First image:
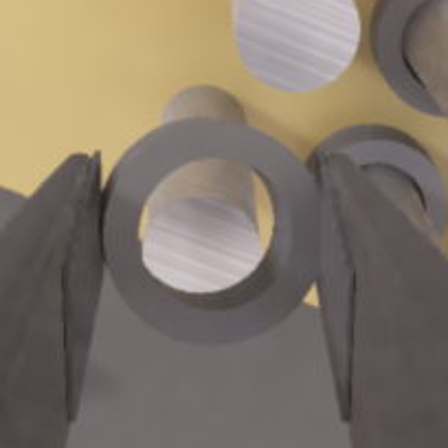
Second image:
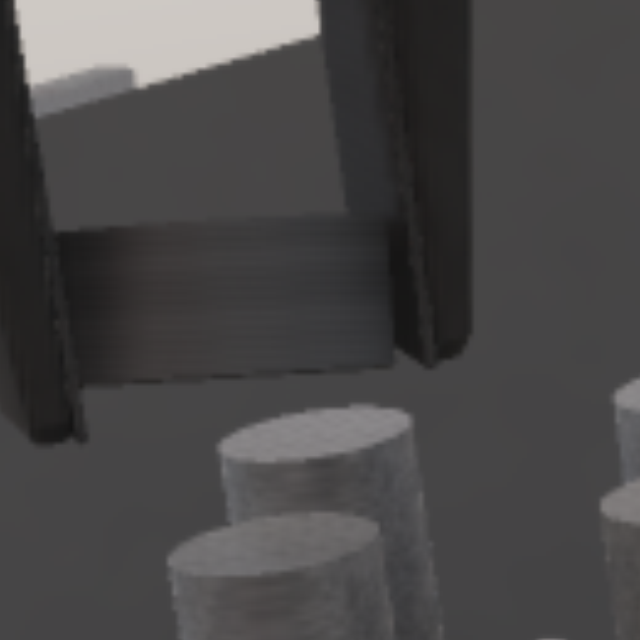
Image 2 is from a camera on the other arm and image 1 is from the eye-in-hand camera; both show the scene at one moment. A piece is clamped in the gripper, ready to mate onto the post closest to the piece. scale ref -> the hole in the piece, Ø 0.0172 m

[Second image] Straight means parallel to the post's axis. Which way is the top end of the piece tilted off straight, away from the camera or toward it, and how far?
Away from the camera, 13 degrees

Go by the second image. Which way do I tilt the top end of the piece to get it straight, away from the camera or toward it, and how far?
Toward the camera, 13 degrees

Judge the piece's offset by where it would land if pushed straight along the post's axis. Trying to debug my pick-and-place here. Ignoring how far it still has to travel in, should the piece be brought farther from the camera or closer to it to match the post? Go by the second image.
Closer

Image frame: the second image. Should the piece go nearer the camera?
Yes

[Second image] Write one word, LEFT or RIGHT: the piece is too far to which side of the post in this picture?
LEFT

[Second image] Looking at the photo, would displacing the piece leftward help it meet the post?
No

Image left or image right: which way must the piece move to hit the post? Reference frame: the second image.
Image right

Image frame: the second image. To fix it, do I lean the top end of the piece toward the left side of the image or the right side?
Left side

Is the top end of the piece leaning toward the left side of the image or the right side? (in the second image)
Right side

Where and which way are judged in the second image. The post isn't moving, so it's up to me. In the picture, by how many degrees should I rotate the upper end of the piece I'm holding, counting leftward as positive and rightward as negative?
5°
